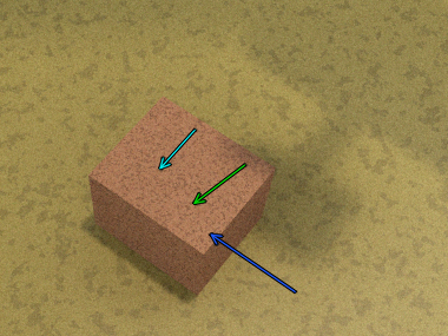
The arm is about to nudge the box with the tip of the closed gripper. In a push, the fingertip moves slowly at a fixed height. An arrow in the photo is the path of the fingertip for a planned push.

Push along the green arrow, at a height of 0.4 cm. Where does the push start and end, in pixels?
From (244, 165) to (194, 203)

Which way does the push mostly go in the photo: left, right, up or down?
left

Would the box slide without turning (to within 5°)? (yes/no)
yes
